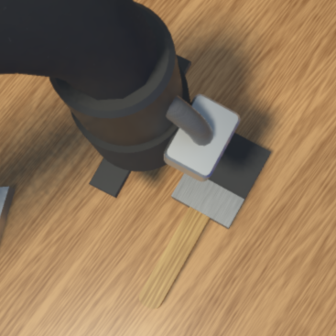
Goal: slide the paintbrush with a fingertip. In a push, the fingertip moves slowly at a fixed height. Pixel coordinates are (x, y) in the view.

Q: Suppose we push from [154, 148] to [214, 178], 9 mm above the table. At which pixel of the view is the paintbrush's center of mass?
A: [205, 203]

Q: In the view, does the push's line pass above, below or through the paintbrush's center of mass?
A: Above it

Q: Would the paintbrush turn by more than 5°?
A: Yes
